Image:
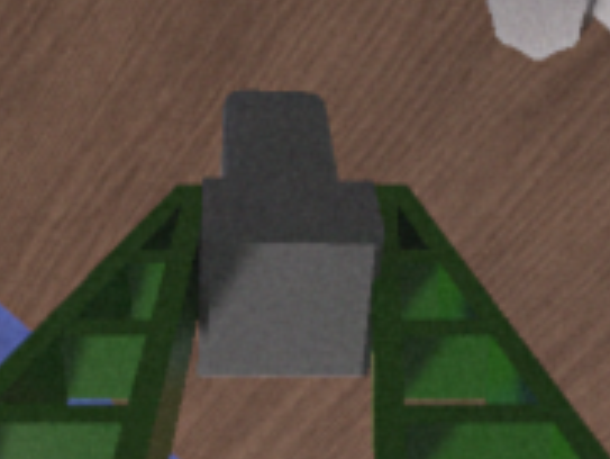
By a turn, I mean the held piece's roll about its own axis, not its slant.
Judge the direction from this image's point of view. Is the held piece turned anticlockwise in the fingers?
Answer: No
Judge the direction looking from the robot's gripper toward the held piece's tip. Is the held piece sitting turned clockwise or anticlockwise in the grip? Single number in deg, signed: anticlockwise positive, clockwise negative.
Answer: -5
